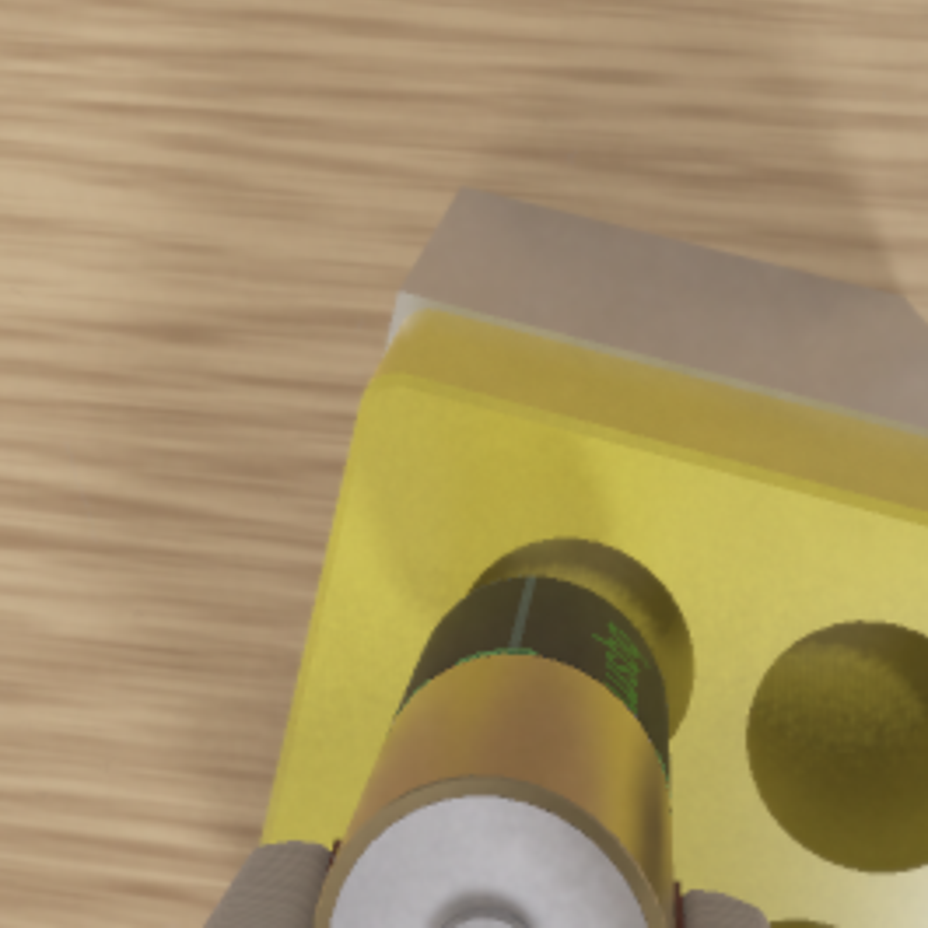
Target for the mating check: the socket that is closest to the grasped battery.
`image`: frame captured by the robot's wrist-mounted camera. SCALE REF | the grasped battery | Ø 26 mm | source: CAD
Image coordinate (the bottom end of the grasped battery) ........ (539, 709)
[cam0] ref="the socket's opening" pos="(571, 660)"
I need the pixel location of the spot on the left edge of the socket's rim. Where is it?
(450, 645)
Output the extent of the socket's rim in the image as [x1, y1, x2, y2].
[451, 538, 694, 783]
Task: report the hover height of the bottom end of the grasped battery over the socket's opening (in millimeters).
16
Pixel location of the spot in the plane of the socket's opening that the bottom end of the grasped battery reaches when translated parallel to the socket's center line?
(545, 639)
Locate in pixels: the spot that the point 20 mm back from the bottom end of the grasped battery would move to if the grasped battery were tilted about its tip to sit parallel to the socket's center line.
(529, 819)
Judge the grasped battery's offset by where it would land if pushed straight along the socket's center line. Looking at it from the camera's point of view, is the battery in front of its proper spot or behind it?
front
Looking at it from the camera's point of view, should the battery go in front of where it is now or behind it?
behind
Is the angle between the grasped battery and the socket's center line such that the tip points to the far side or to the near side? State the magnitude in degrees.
6° to the far side
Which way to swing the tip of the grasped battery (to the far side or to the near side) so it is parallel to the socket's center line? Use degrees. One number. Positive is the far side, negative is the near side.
-6
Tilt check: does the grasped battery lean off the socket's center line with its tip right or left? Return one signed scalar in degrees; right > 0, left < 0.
+2
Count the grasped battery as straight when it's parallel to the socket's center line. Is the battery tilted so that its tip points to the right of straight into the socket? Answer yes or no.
yes
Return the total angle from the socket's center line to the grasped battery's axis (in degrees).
6
